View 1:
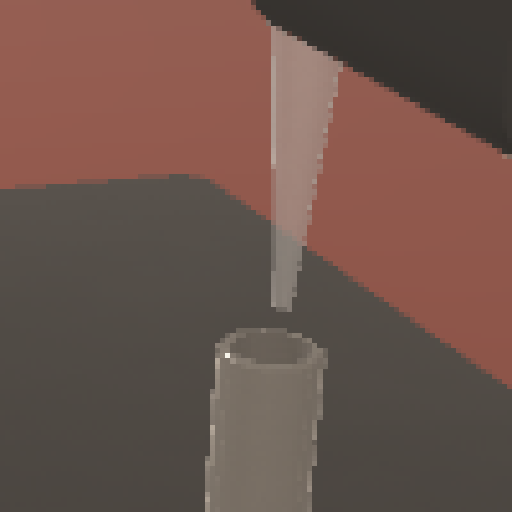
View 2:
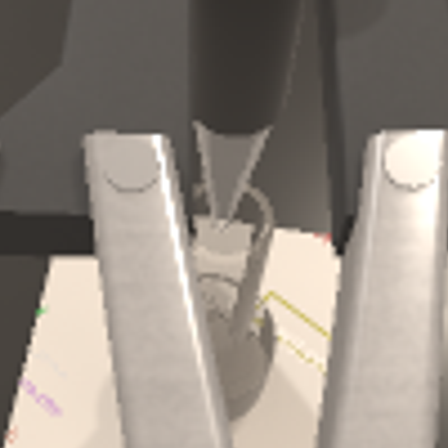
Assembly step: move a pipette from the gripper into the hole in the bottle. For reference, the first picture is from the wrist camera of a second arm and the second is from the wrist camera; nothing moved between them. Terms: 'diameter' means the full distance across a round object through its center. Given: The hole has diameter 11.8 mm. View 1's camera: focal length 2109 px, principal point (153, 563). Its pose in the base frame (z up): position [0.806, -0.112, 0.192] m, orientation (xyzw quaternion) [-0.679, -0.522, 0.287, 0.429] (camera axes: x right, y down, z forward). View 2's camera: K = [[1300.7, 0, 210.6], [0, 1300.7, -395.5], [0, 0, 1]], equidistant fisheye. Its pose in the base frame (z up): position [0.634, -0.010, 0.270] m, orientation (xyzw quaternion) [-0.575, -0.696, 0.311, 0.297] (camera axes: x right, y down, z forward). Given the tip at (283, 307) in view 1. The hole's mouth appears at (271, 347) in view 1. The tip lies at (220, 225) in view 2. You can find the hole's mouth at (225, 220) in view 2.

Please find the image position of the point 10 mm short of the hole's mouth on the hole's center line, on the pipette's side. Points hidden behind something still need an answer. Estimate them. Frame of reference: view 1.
(277, 280)
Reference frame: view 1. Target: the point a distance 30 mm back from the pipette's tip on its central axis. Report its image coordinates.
(302, 93)
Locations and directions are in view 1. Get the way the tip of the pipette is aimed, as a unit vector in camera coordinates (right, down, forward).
[-0.05, 0.86, 0.50]
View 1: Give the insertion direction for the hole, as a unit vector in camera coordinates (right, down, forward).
[-0.06, 0.88, 0.47]
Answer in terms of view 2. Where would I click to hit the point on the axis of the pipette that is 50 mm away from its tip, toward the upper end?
(238, 66)
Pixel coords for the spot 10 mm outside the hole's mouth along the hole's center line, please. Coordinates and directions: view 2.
(230, 193)
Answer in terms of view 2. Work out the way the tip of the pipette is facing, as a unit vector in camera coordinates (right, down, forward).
[-0.04, 0.75, 0.66]
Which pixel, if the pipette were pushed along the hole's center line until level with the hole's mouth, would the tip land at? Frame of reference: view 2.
(217, 244)
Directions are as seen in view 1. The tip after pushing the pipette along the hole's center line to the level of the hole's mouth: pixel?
(278, 360)
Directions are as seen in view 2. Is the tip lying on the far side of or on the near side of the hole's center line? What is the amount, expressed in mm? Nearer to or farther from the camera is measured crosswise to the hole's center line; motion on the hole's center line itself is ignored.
near side, 4.4 mm
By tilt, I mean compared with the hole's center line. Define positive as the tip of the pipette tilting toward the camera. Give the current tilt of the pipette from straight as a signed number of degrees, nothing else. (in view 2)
-2
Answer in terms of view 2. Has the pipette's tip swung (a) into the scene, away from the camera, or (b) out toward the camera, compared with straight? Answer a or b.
a
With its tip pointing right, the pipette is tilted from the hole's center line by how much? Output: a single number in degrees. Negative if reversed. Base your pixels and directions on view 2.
1
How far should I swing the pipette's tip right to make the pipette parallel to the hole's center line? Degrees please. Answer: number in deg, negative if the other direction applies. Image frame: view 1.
0
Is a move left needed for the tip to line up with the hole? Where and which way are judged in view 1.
yes
